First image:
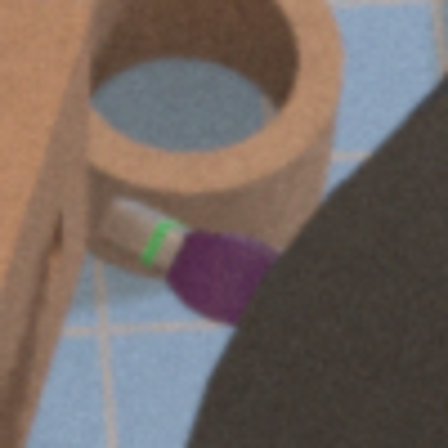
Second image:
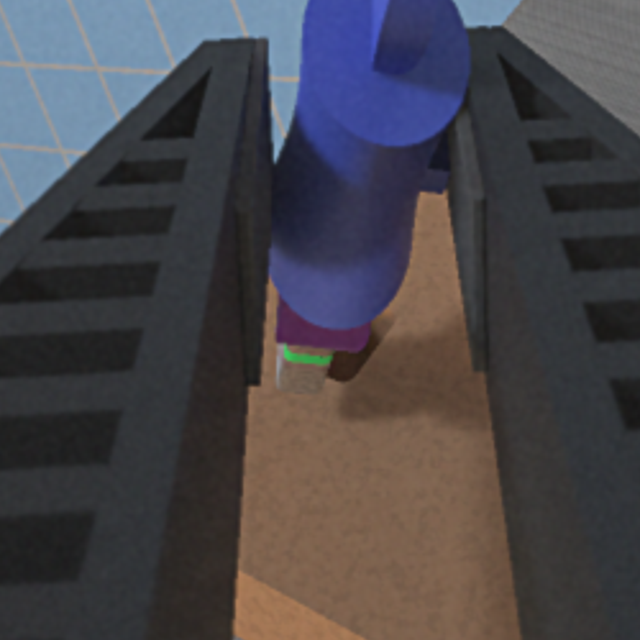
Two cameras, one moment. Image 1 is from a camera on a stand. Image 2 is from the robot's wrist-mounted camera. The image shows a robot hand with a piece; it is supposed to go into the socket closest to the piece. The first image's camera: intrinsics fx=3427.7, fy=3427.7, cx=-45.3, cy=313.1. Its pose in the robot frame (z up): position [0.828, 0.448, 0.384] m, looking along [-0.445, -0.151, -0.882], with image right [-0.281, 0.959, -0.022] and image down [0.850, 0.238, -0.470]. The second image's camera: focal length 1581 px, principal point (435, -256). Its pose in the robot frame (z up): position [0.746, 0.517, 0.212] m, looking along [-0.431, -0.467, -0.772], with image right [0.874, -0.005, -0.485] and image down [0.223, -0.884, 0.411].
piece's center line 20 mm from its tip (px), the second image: (346, 187)
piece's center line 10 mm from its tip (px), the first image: (221, 273)

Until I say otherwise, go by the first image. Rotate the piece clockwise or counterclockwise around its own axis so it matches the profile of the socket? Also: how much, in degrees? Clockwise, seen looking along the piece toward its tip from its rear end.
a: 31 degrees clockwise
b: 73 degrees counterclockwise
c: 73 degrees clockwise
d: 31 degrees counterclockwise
a

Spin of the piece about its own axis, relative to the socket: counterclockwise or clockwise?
counterclockwise

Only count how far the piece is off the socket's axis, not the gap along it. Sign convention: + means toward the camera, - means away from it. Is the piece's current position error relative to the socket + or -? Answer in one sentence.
The error is +.

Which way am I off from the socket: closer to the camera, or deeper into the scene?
Closer to the camera.
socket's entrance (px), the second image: (350, 338)
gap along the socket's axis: 5 mm

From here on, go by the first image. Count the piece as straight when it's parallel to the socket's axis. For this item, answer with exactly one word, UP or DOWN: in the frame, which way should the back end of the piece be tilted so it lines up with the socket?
UP
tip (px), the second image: (300, 353)
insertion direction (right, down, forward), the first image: [-0.96, -0.24, 0.15]
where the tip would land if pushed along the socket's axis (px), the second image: (302, 394)
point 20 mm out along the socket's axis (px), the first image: (289, 306)
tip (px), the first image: (113, 219)
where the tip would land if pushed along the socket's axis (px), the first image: (57, 205)
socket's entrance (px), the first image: (55, 249)
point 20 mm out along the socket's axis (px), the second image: (343, 155)
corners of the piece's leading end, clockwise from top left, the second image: (279, 310), (324, 315), (321, 398), (274, 393)

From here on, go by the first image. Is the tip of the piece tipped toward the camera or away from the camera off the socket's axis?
away

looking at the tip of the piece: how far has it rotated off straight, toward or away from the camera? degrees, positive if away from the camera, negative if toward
+6°

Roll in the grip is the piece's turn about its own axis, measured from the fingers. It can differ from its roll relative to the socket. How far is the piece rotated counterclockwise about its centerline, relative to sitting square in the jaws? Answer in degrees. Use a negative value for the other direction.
-2
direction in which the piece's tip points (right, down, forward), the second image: [-0.21, 0.81, 0.55]
